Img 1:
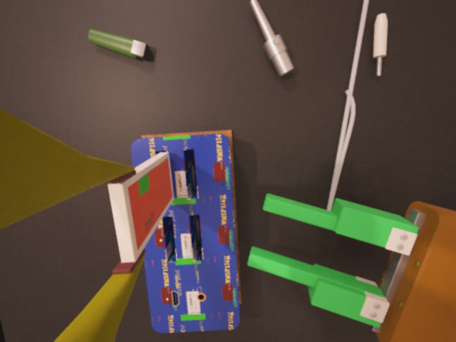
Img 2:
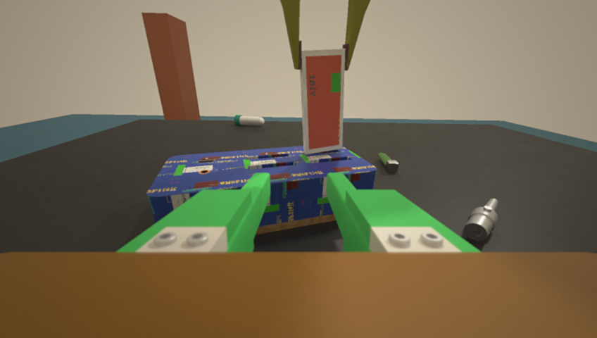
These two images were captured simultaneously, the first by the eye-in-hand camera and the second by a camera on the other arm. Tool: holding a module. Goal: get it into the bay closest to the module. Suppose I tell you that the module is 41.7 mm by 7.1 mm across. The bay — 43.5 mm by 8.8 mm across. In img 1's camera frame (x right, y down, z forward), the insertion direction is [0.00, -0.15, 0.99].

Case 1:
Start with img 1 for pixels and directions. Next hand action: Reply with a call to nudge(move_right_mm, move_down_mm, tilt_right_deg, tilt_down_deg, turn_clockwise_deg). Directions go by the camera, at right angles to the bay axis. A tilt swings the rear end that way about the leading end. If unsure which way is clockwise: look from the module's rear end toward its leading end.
nudge(-4.7, 0.5, 0, -4, 0)

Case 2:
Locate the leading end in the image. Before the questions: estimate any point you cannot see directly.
(167, 176)

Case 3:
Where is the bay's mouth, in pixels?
(163, 176)

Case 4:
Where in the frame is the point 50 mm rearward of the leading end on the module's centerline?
(150, 194)

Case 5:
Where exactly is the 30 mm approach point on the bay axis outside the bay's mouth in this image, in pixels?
(152, 182)

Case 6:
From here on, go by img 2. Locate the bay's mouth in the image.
(321, 151)

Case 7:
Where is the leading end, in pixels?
(323, 150)

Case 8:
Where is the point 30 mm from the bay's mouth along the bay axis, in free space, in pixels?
(322, 124)

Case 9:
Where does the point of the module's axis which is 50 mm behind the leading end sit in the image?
(322, 102)

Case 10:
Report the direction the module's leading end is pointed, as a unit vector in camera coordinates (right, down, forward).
[0.05, 0.91, 0.42]

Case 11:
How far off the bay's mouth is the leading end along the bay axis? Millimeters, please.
3 mm

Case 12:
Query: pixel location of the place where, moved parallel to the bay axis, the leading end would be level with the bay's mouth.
(322, 153)

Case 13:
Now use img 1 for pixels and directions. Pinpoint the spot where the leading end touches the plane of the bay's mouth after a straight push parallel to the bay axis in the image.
(168, 175)

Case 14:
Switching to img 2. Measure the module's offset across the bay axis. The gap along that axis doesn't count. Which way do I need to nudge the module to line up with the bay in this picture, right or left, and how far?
Left, 2 mm
